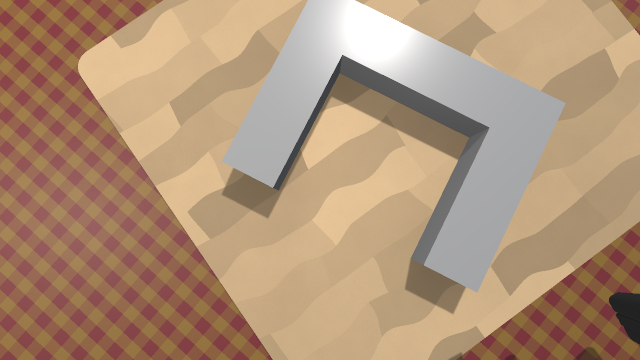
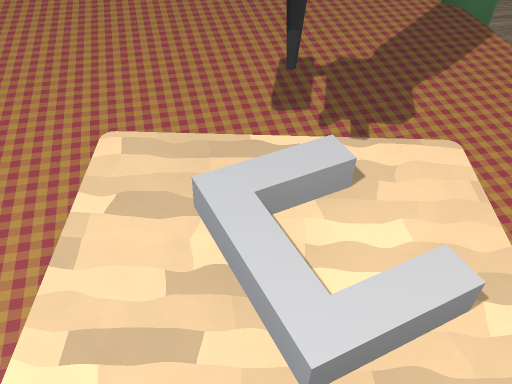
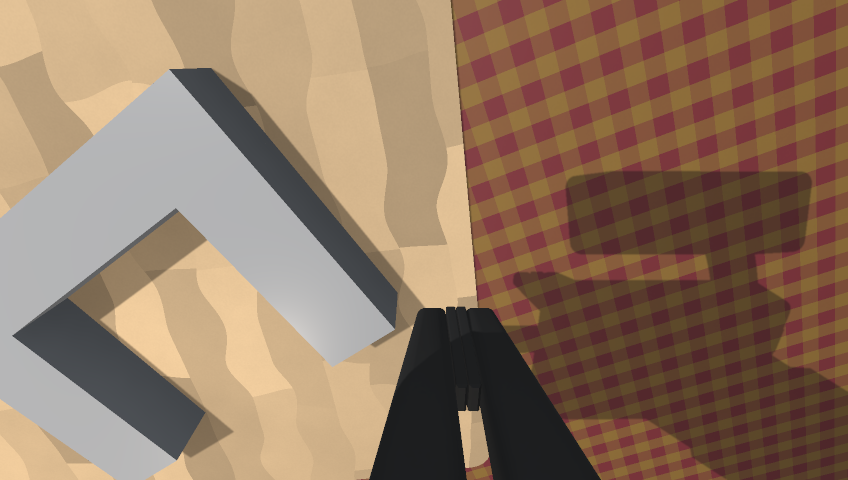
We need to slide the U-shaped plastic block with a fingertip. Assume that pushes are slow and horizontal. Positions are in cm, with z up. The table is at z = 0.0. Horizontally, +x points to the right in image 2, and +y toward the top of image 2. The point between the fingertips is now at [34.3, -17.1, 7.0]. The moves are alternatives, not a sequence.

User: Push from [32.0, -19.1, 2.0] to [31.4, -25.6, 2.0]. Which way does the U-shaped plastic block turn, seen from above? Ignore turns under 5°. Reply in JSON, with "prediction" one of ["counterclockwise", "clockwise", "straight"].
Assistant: {"prediction": "counterclockwise"}

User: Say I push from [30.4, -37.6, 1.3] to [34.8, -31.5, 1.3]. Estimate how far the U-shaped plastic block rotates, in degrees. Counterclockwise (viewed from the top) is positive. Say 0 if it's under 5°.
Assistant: 10

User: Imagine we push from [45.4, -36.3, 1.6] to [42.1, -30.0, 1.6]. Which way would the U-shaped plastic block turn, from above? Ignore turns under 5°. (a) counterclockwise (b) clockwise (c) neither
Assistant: a

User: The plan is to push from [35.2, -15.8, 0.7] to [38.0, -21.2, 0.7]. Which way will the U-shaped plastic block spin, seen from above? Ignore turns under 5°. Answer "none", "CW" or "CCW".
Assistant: CW

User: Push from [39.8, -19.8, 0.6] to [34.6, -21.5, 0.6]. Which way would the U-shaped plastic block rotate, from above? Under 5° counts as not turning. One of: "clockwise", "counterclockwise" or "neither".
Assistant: counterclockwise

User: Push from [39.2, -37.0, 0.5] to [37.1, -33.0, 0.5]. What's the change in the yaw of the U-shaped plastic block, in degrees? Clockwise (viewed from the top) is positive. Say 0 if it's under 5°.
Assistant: 0

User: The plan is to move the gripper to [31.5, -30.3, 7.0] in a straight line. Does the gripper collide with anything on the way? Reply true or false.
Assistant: false

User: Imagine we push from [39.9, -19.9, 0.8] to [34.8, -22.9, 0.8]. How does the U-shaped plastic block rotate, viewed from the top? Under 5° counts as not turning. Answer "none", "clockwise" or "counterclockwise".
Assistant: counterclockwise

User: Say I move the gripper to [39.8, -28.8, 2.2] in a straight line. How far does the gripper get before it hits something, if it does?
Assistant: All the way

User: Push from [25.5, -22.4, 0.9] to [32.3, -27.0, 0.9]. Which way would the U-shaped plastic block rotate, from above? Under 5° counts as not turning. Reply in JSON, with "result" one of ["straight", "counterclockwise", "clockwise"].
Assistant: {"result": "straight"}
